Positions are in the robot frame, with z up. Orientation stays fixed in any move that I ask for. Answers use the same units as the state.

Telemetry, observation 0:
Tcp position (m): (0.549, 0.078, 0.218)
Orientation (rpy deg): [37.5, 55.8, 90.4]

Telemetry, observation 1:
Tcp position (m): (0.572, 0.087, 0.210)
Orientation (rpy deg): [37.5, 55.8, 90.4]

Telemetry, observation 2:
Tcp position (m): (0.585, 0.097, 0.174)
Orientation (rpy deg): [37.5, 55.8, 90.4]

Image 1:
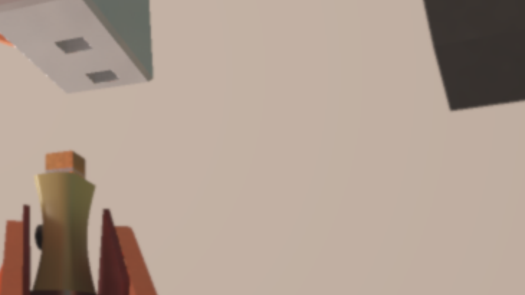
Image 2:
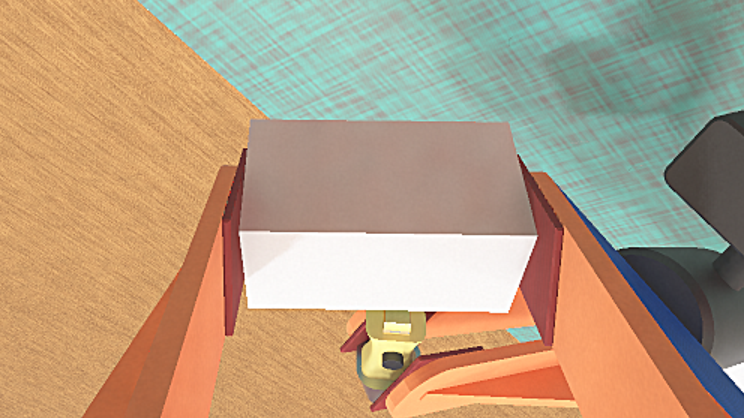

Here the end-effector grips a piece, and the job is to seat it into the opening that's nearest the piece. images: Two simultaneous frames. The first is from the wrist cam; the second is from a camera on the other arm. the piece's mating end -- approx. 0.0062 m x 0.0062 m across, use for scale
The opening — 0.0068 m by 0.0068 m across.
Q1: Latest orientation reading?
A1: [37.5, 55.8, 90.4]
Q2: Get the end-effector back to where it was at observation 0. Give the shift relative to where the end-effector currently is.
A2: (-0.036, -0.019, 0.044)
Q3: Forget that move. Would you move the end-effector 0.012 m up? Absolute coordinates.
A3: (0.585, 0.097, 0.186)
